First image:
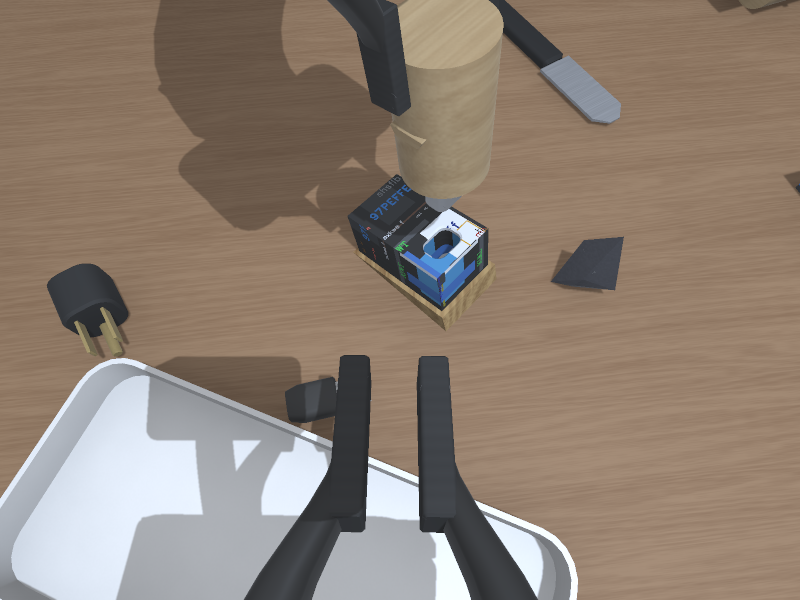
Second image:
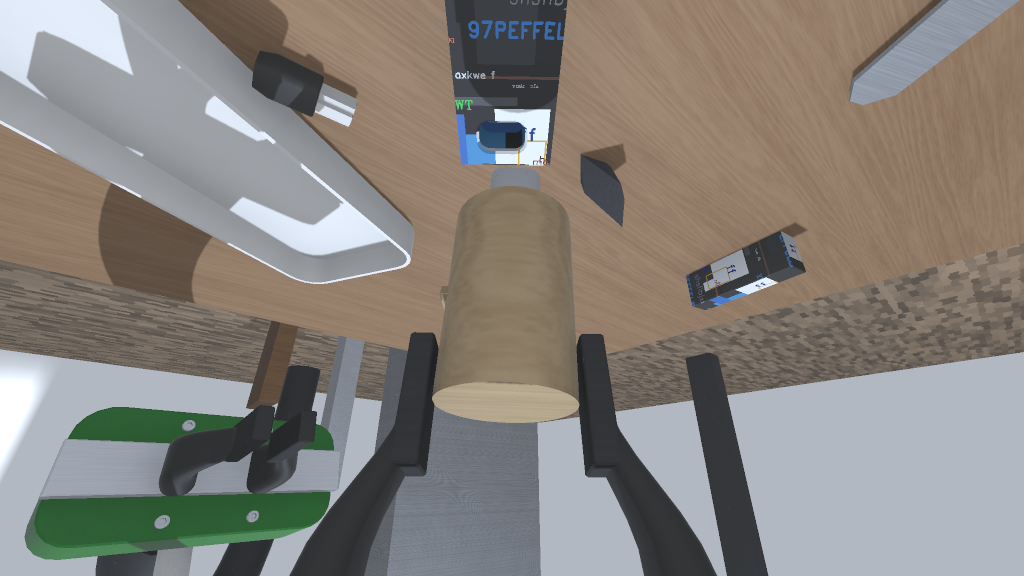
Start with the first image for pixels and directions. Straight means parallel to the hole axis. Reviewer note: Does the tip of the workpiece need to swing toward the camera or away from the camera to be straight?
The tip needs to swing 5.0° toward the camera.
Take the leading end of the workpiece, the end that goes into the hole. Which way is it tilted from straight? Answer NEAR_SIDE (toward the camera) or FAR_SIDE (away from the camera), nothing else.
FAR_SIDE
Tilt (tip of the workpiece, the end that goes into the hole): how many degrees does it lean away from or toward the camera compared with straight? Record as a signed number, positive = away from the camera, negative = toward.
5.0°
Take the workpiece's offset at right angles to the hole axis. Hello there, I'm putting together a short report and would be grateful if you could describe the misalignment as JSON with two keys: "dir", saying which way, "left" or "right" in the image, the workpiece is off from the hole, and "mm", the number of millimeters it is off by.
{"dir": "right", "mm": 3.5}
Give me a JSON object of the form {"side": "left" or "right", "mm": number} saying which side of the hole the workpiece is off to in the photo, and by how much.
{"side": "right", "mm": 3.5}
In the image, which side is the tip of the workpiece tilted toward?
Left
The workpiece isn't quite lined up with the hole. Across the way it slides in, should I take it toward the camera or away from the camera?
toward
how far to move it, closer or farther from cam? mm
closer, 3.8 mm
